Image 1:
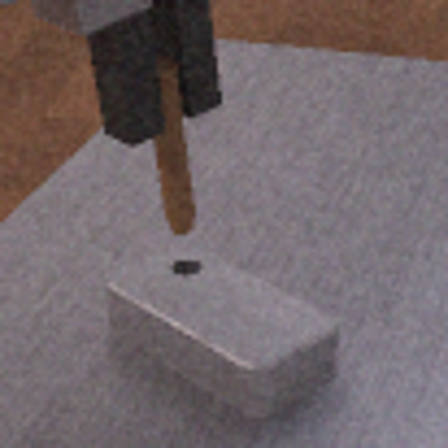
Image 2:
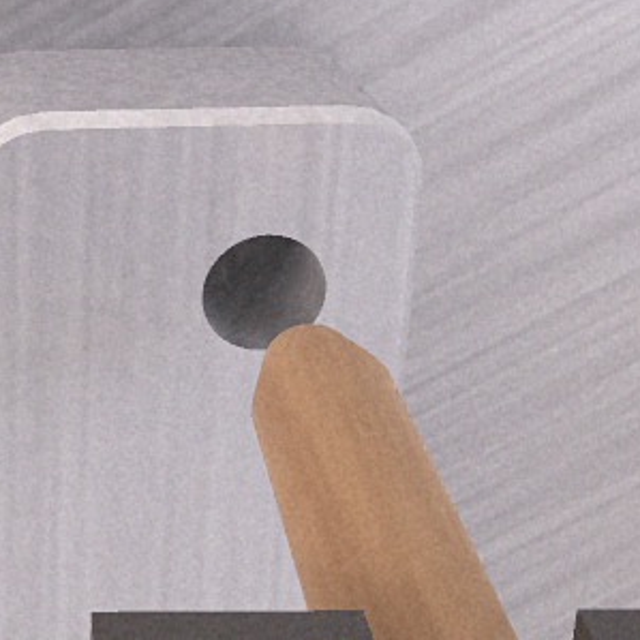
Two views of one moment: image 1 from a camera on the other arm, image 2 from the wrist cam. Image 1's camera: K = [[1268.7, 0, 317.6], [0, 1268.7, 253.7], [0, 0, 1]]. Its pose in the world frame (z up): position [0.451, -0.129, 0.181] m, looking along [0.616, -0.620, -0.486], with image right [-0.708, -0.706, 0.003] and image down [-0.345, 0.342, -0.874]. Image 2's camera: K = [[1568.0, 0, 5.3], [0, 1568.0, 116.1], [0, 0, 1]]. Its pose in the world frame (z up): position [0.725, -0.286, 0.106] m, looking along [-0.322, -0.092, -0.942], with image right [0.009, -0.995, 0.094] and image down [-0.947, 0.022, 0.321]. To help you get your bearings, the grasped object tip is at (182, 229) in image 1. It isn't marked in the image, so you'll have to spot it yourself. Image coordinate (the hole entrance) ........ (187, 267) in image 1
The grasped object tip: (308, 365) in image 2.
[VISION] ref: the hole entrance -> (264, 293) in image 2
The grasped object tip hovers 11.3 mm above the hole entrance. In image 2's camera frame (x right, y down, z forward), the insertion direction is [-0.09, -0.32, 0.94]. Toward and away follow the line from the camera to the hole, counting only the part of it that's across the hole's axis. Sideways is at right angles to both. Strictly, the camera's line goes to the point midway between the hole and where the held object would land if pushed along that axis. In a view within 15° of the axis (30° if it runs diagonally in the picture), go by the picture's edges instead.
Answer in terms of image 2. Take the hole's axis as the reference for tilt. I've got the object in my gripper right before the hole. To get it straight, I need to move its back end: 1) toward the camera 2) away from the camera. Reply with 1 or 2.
2
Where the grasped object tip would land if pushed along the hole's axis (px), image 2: (260, 283)
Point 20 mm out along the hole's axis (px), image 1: (183, 199)
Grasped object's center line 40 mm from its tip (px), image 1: (162, 90)
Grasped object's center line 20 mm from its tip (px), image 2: (386, 568)
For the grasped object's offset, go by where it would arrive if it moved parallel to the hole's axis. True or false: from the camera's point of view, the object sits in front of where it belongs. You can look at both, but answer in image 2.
True
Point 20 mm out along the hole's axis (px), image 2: (358, 453)
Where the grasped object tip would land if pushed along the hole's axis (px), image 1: (184, 266)
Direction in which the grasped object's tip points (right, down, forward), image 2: [0.00, -0.32, 0.95]
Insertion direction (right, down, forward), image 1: [0.00, 0.87, 0.49]
